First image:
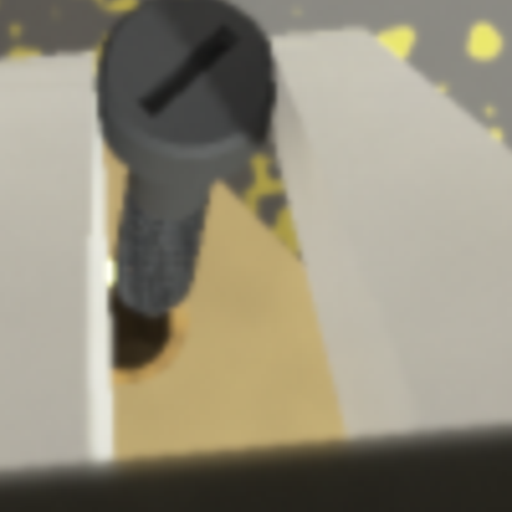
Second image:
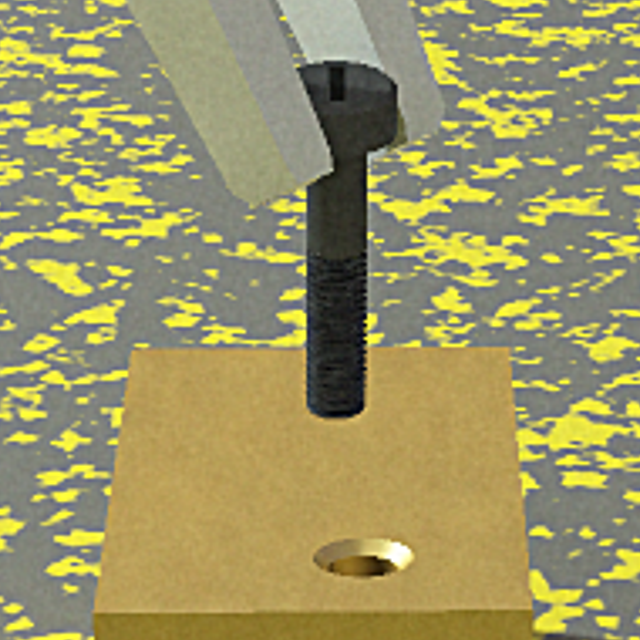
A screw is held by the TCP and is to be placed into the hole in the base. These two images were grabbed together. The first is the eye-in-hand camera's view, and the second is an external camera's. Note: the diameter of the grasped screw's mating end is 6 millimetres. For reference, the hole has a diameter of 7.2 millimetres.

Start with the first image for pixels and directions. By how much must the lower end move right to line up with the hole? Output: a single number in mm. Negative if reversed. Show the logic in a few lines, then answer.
Lower end at (152, 277), hole at (125, 320)
Gap along the axis ≈ 16.4 mm
Pushed straight in, it lands at (157, 333)
Its miss has a component of 32.3 px right
Scale that way ≈ 12.83 px/mm
Offset = 32.3 / 12.83 = 2.5 mm
Final answer: -2.5
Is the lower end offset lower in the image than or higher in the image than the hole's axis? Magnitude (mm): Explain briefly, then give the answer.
Lower end at (152, 277), hole at (125, 320)
Gap along the axis ≈ 16.4 mm
Pushed straight in, it lands at (157, 333)
Its miss has a component of 13.1 px down in the image
Scale that way ≈ 12.78 px/mm
Offset = 13.1 / 12.78 = 1.0 mm
Final answer: lower, 1.0 mm
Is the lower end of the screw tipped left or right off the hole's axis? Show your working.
Lower end at (152, 277)
30 mm back along its center line: (183, 102)
If it were straight, that would be at (140, 149)
The difference has a component of 42.3 px right
At about 15.82 px/mm, that's 42.3 / 15.82 = 2.7 mm
Its rear end leans asin(2.7 / 30) = 5° that way, so its lower end points left
Final answer: left
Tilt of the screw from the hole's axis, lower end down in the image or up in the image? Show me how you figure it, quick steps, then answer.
Lower end at (152, 277)
30 mm back along its center line: (183, 102)
If it were straight, that would be at (140, 149)
The difference has a component of 48.1 px up in the image
At about 15.22 px/mm, that's 48.1 / 15.22 = 3.2 mm
Its rear end leans asin(3.2 / 30) = 6° that way, so its lower end points down in the image
Final answer: down
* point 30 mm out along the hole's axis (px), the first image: (110, 209)
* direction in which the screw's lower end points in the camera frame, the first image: [-0.07, 0.55, 0.83]
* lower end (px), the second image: (335, 406)
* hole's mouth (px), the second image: (362, 557)
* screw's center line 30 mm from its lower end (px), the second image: (337, 128)
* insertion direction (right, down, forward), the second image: [0.00, 0.96, 0.29]
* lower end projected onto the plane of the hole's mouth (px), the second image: (337, 562)
